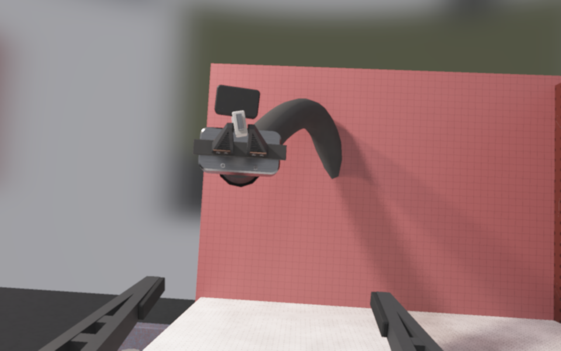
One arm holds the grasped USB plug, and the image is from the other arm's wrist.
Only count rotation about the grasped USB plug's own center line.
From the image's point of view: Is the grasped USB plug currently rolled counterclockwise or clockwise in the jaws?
Counterclockwise
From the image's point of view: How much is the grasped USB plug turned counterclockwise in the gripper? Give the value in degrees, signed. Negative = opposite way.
12
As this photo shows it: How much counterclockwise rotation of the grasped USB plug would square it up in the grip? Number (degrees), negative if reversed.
-12
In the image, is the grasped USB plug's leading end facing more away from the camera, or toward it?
Toward
